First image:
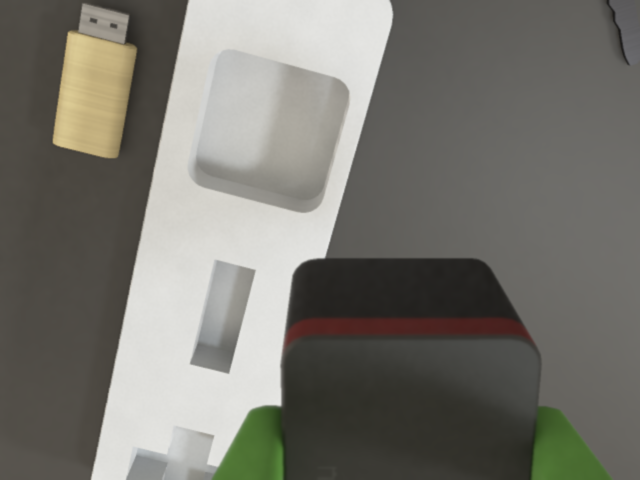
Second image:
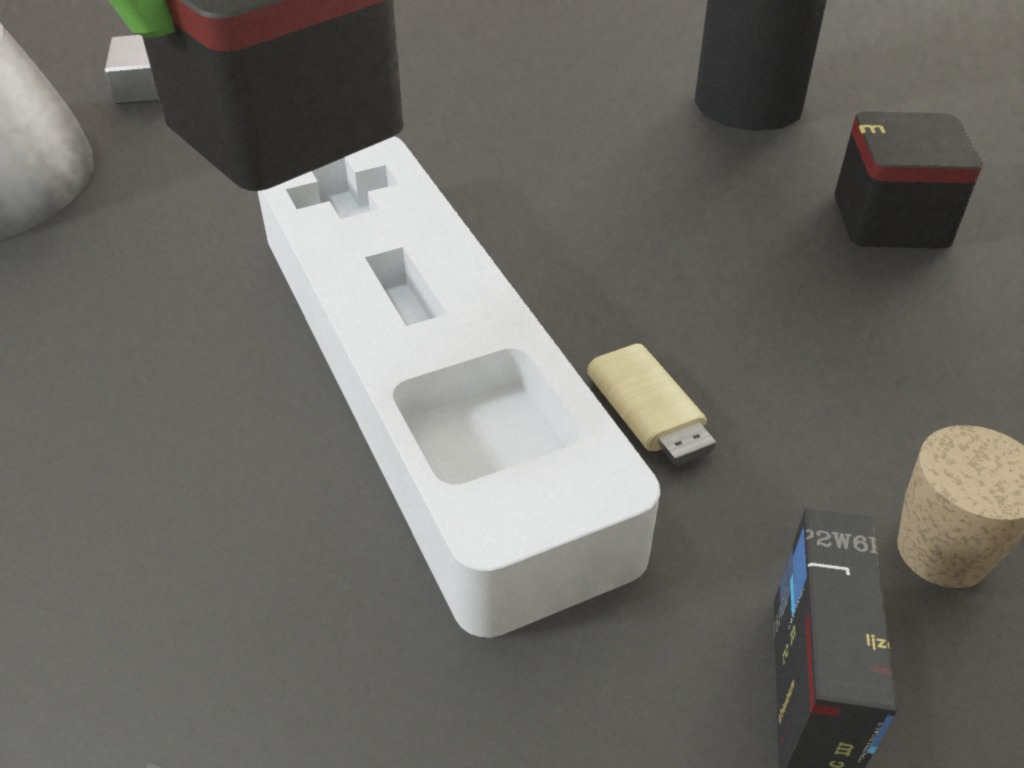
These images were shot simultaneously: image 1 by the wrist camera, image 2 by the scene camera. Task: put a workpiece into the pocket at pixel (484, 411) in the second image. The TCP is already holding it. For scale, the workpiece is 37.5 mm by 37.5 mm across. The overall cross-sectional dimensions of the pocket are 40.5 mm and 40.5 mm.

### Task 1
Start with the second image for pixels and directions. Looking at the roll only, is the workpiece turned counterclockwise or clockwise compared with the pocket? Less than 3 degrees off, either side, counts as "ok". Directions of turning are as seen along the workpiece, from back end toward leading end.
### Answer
Counterclockwise

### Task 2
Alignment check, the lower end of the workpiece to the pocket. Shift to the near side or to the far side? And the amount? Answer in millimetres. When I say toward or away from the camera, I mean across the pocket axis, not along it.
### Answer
6.3 mm to the near side

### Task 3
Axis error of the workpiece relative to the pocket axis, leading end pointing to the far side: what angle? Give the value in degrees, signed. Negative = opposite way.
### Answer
1
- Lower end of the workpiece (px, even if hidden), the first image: (390, 349)
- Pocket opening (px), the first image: (267, 133)
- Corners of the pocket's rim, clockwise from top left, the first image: (213, 43), (355, 82), (318, 217), (183, 182)
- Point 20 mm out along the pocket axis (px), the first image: (261, 147)
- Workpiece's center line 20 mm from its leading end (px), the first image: (399, 402)
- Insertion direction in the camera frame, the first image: [0.02, -0.31, 0.95]
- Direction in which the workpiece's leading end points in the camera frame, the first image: [0.01, -0.30, 0.95]
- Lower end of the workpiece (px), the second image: (284, 125)
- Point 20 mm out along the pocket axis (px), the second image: (483, 355)
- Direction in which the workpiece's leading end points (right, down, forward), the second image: [0.00, 0.71, 0.70]
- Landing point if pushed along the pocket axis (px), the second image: (333, 409)
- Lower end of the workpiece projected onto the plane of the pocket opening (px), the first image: (371, 222)
